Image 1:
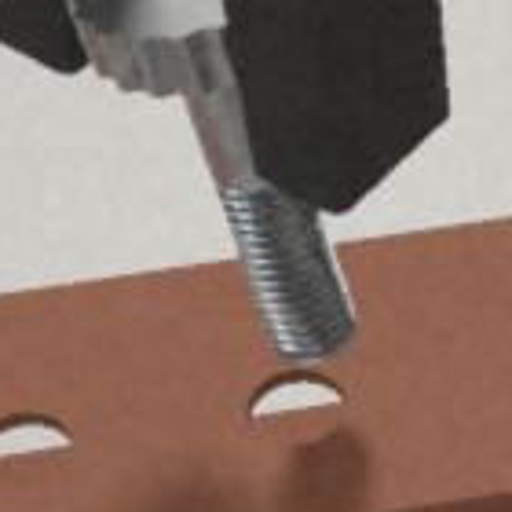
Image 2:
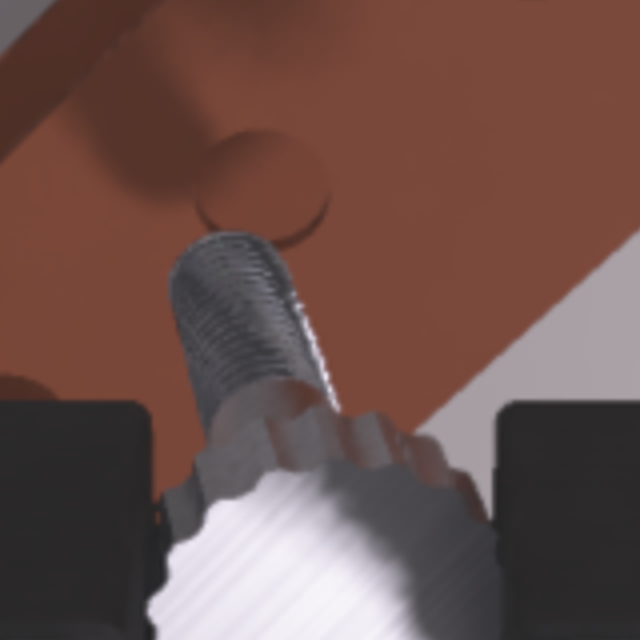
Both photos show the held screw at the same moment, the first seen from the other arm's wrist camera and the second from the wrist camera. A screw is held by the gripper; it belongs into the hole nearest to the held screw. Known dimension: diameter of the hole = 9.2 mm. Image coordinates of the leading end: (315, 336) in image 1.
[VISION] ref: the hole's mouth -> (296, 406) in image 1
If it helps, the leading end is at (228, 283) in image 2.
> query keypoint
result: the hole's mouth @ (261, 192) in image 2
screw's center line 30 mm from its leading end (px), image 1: (223, 68)

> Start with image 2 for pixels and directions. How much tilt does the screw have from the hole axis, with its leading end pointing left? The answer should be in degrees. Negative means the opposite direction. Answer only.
9
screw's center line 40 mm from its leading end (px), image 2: (332, 621)
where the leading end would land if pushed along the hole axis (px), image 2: (232, 221)
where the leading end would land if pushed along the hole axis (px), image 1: (327, 401)

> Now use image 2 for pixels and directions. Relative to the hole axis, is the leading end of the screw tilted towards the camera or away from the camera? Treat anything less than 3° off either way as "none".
none

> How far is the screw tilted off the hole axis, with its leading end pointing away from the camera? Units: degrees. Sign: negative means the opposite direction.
1
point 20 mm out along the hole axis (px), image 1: (267, 258)

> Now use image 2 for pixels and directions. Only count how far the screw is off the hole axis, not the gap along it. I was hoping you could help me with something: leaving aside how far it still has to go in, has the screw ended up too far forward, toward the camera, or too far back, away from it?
back
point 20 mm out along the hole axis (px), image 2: (254, 332)
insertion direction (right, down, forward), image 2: [0.00, -0.41, 0.91]
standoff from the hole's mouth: 9.1 mm

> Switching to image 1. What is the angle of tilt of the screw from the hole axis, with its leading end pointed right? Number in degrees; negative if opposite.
7
